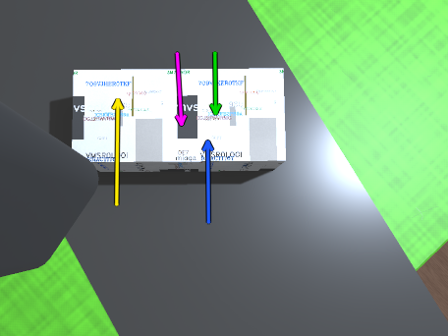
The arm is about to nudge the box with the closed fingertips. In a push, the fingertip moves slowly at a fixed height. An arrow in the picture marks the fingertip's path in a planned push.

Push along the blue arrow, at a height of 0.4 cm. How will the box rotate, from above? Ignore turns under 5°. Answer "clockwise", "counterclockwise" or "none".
counterclockwise

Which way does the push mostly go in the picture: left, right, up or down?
up
